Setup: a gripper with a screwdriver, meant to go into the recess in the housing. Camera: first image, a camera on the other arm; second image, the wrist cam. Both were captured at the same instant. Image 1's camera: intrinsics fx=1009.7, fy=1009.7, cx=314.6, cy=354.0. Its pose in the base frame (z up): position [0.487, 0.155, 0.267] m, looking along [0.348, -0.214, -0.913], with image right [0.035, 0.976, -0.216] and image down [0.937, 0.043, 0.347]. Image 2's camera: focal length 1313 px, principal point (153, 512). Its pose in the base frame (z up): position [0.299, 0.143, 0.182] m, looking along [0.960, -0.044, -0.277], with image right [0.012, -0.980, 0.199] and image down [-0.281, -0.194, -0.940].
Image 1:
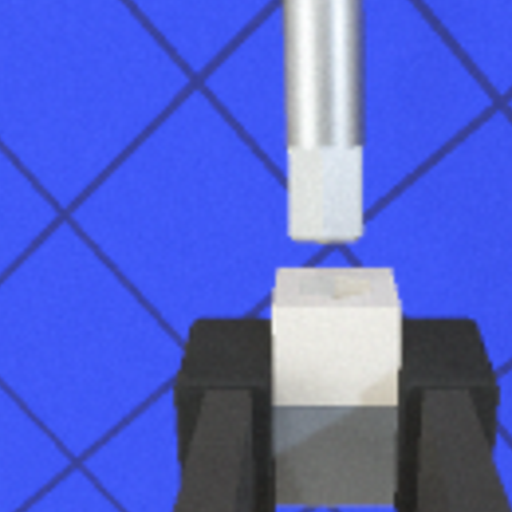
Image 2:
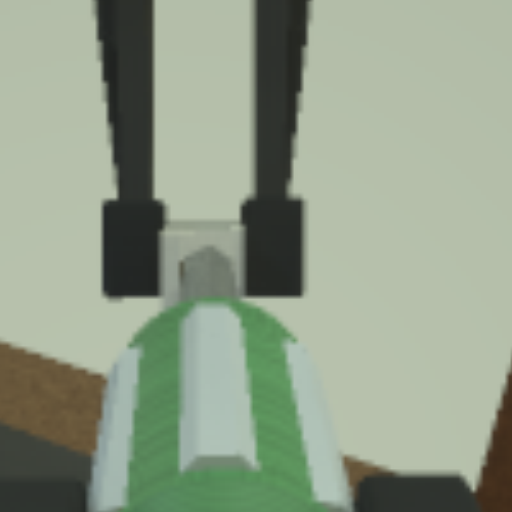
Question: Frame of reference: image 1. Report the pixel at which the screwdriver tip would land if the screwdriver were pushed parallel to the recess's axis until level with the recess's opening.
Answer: (327, 290)
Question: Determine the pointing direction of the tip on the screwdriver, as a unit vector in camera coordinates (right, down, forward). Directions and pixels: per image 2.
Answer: [0.02, -0.44, 0.90]
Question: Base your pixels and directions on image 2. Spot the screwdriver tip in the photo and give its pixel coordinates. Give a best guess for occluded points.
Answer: (207, 270)
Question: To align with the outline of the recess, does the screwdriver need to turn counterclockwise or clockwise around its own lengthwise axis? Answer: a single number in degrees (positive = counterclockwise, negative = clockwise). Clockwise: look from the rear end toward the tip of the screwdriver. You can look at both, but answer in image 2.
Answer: 6
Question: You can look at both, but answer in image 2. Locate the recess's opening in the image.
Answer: (202, 277)
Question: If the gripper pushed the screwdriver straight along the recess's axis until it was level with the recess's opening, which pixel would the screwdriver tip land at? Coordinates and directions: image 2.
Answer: (207, 267)
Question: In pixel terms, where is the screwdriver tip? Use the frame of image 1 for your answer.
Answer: (327, 240)
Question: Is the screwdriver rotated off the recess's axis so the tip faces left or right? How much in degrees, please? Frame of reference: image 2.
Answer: 1° left
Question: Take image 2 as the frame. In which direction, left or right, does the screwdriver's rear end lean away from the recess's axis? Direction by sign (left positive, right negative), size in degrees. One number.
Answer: -1
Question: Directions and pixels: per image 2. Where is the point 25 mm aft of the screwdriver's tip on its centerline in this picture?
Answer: (209, 317)
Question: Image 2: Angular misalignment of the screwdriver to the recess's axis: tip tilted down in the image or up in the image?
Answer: up
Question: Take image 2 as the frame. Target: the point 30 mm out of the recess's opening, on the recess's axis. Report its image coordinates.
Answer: (200, 298)
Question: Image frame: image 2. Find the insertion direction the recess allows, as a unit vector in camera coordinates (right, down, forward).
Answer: [0.05, -0.27, 0.96]
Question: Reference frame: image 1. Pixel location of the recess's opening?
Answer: (335, 286)
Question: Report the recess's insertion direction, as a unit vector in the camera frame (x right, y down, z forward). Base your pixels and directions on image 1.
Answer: [0.00, 0.94, 0.35]
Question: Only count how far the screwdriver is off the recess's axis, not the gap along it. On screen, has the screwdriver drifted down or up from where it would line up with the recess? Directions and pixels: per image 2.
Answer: Up
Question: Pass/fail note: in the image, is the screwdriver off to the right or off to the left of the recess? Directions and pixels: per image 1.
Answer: Off to the left
